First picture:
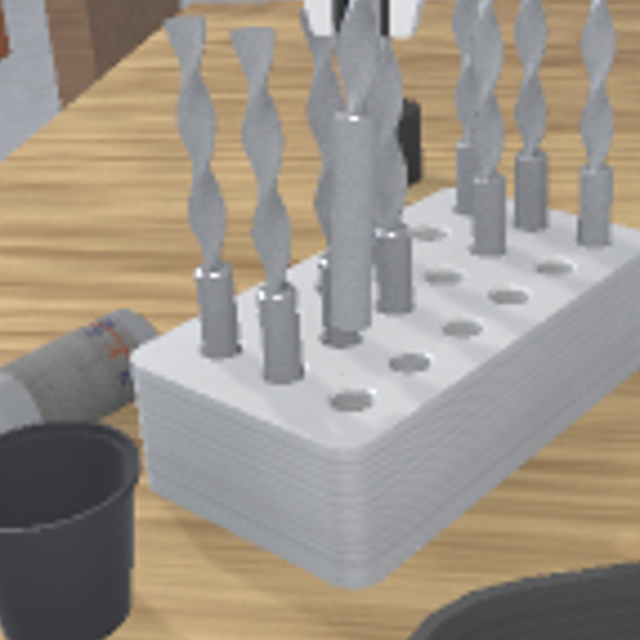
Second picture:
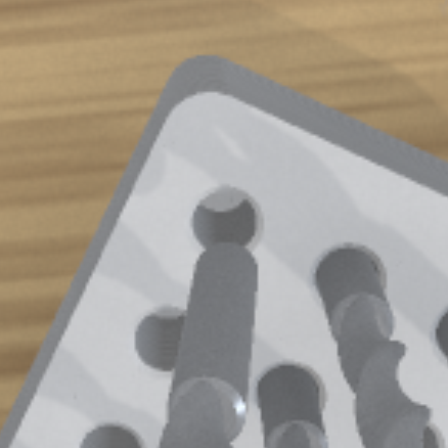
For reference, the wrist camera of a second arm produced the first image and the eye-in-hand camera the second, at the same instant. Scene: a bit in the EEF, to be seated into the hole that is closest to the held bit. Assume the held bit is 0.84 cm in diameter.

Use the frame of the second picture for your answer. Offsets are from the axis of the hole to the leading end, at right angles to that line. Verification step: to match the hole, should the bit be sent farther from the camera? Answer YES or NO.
NO

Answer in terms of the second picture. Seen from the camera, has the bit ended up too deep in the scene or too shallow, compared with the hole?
Too deep

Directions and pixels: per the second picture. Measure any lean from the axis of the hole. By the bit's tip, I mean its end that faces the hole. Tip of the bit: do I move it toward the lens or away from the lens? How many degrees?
Away from the lens, 3°

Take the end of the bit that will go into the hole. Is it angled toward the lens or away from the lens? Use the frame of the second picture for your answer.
Toward the lens

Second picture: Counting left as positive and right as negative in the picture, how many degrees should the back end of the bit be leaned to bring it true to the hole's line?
-5°
